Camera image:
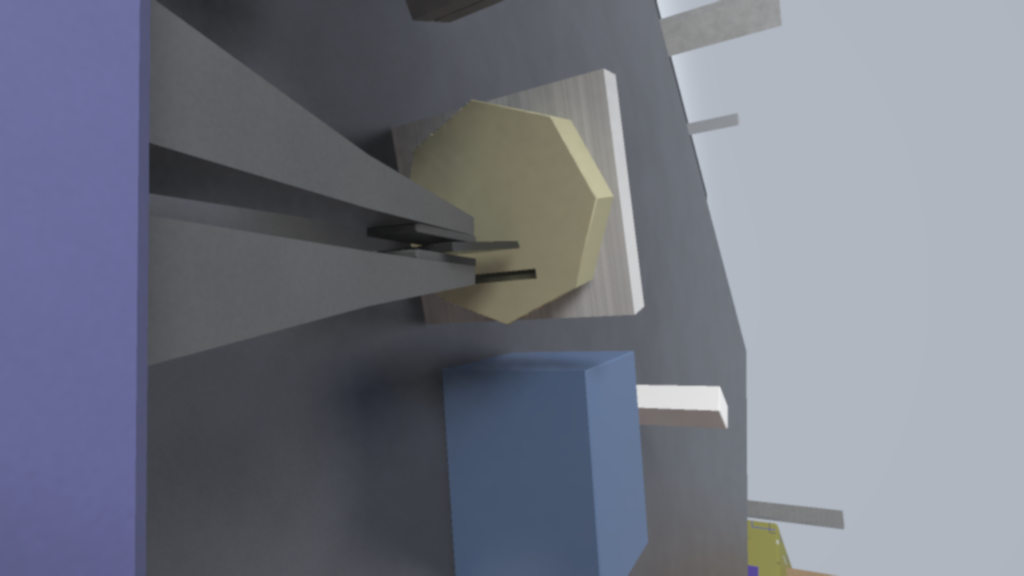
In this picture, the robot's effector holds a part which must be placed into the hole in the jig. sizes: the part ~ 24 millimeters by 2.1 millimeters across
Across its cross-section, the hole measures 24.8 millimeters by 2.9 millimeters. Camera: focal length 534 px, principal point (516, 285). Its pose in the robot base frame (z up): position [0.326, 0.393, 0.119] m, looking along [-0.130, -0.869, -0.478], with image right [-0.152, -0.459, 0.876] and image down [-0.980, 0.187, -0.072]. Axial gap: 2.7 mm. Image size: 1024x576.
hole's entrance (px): (498, 277)
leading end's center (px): (482, 248)
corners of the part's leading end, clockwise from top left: (447, 248), (519, 240), (519, 248), (448, 255)
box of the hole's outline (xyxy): [462, 268, 537, 285]
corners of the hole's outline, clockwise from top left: (462, 275), (535, 268), (537, 278), (463, 285)
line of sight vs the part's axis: 31°
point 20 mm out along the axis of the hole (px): (460, 290)
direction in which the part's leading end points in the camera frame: [0.47, -0.08, 0.88]
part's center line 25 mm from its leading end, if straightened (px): (430, 261)
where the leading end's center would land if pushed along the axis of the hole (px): (487, 247)
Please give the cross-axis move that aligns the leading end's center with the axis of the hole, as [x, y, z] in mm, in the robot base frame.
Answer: [-8.9, 0.0, 2.1]
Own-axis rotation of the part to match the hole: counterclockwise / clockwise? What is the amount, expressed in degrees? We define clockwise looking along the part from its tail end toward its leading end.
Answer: counterclockwise, 1°
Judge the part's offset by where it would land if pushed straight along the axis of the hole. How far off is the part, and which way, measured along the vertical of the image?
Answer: 9.2 mm toward the top
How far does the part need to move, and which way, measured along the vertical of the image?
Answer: 9.2 mm toward the bottom
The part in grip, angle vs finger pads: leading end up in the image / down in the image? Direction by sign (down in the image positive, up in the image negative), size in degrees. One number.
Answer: -6
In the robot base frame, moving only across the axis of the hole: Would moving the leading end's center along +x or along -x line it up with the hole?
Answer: -x
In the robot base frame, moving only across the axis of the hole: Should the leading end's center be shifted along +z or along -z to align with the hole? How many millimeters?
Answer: +z, 2.1 mm
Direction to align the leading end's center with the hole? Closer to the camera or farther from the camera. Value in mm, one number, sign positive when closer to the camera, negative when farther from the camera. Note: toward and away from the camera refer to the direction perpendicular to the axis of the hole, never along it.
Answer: 0.7
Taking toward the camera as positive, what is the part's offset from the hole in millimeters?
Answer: -0.7 mm
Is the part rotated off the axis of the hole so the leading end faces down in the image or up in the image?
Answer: down
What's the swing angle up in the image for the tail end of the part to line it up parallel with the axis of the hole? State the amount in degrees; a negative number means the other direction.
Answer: -6
